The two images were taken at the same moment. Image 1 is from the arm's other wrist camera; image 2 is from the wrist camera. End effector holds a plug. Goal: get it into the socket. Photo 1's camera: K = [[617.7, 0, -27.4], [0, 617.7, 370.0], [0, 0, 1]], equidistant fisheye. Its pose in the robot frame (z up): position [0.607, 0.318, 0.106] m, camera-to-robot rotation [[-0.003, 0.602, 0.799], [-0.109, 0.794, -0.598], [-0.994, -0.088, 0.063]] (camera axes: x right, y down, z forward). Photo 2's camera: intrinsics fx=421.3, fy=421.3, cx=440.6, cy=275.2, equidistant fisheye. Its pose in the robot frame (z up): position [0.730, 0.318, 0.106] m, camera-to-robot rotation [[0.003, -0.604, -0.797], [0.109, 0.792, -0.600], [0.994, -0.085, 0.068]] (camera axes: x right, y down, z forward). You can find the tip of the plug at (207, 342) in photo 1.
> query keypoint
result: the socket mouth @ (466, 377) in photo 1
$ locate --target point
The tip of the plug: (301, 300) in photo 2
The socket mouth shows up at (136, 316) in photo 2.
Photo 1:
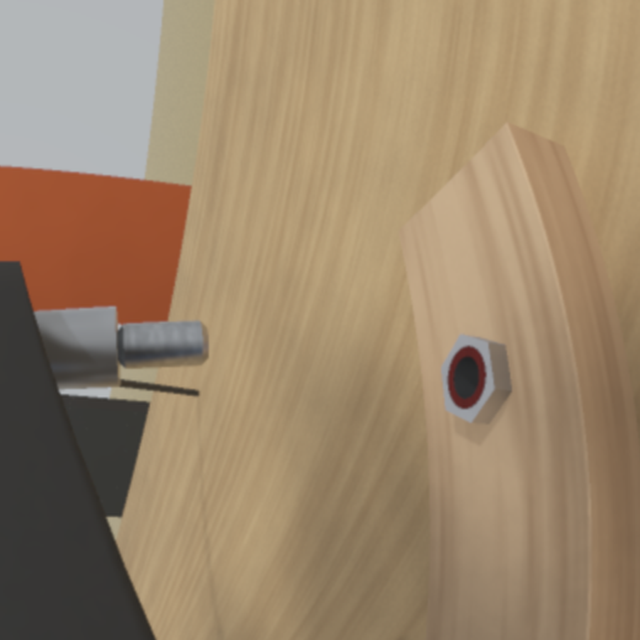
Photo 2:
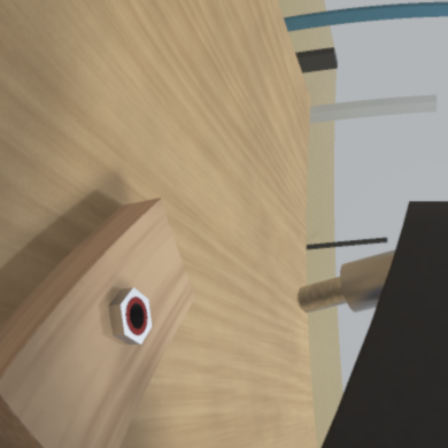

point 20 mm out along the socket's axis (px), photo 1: (358, 364)
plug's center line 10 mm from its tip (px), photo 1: (126, 346)
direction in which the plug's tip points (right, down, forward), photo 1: [0.96, -0.04, -0.27]
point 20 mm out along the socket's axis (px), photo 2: (207, 311)
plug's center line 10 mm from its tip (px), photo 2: (345, 289)
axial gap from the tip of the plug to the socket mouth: 41.6 mm
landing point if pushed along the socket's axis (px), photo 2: (137, 313)
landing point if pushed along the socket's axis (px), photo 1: (464, 372)

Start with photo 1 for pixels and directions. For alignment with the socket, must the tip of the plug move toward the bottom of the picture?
yes

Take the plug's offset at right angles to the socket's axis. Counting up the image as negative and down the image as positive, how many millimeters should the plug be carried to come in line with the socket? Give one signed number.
+0.6 mm

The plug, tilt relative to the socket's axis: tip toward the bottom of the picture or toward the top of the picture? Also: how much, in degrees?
up, 8°

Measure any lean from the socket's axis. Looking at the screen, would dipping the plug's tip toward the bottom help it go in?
Yes

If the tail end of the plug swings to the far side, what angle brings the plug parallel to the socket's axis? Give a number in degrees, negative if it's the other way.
-11

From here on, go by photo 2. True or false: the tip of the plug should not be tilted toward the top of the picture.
False

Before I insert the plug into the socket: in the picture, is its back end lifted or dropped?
Lifted
